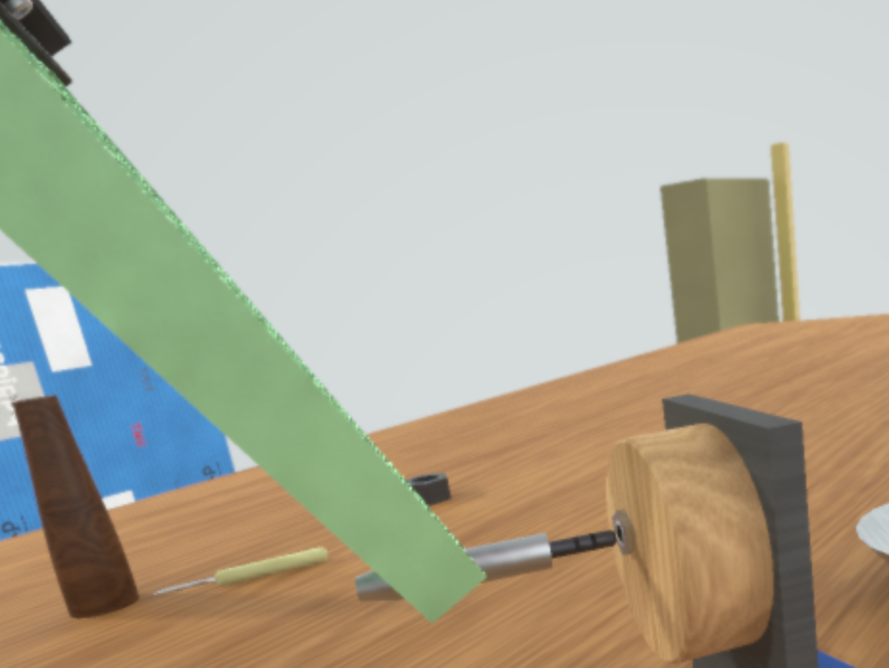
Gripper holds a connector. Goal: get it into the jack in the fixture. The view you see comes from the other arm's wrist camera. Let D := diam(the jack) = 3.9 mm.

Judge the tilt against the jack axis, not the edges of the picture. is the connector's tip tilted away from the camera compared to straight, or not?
no
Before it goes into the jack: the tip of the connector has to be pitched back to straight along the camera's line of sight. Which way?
Away from the lens
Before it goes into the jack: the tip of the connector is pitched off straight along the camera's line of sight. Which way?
Toward the lens
